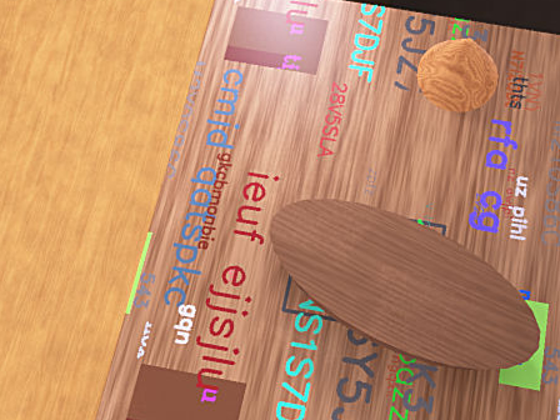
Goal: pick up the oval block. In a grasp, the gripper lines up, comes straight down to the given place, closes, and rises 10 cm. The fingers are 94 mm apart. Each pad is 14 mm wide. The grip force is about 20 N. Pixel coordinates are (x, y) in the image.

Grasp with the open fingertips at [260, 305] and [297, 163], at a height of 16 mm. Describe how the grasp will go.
It slips out as the fingers close.
